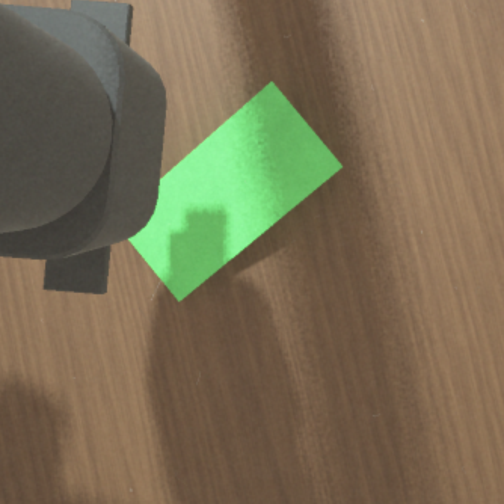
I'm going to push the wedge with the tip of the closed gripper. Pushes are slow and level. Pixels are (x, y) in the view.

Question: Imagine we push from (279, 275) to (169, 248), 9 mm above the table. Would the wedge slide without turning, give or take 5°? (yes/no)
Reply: no
